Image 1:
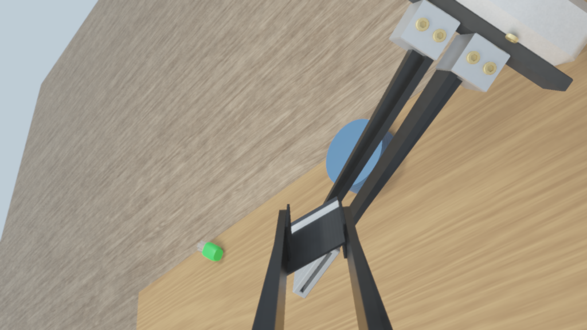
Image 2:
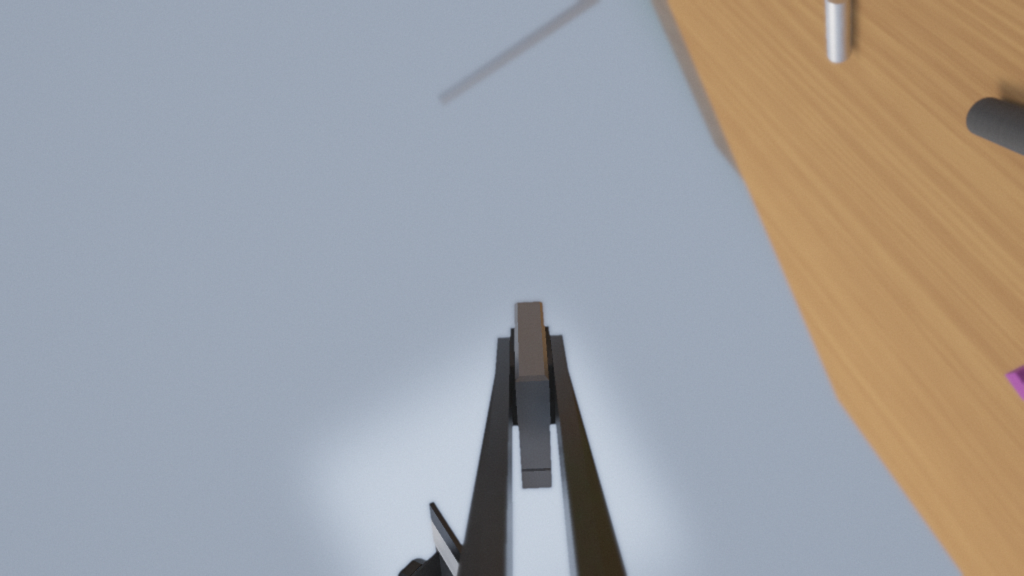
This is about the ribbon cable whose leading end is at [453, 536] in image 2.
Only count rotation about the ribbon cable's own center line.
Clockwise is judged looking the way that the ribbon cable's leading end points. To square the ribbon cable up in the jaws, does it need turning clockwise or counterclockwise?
Clockwise
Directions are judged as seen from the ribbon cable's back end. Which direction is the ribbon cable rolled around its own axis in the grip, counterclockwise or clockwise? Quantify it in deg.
29 degrees counterclockwise
